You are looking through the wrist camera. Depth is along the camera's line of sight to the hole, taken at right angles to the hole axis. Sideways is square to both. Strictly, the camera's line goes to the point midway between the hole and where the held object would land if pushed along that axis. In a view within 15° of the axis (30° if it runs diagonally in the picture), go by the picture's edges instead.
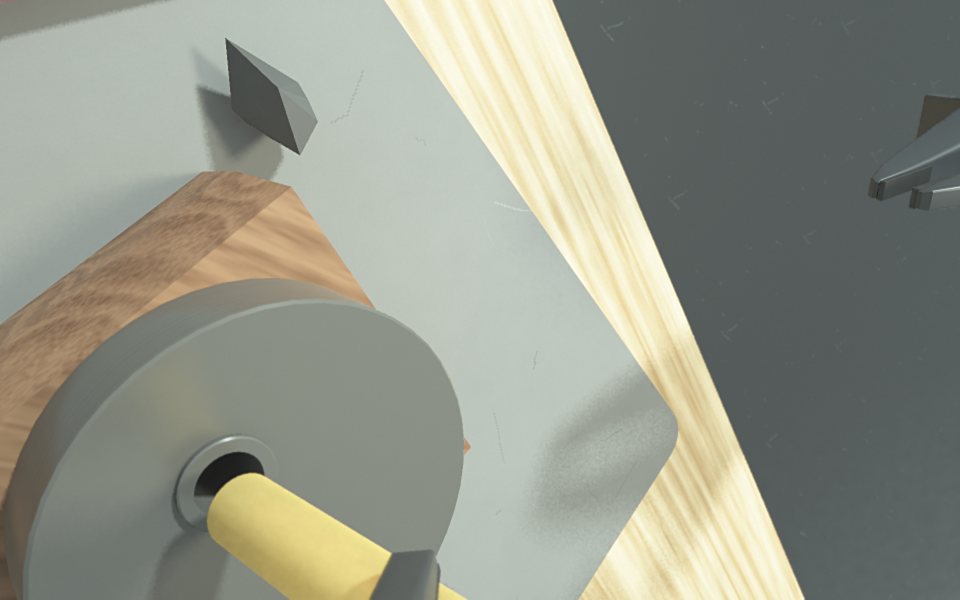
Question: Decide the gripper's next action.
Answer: Tilt the grasped piece's tail end 8° left, pivoting on its tip. Shift the grasped piece 1.4 mm right. Then push it straight in.
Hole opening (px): (230, 485)
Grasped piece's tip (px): (242, 509)
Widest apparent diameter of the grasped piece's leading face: 81 px
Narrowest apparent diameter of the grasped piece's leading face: 58 px
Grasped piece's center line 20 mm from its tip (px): (300, 549)
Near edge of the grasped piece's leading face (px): (222, 487)
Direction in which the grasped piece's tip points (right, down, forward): [-0.74, -0.17, 0.65]
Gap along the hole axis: 9.7 mm
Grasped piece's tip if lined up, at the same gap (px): (249, 506)
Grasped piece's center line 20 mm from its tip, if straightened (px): (288, 560)
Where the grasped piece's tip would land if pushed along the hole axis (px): (223, 488)
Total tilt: 8°
